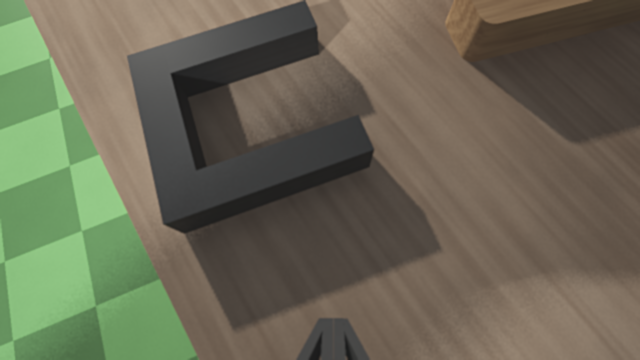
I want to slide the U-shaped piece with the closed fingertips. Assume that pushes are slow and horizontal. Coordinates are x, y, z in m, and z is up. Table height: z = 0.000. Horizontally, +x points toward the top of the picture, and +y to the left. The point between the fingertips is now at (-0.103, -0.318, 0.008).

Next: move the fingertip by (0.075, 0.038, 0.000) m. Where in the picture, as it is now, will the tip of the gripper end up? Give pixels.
(237, 126)

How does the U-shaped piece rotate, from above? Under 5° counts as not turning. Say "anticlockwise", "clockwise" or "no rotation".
no rotation
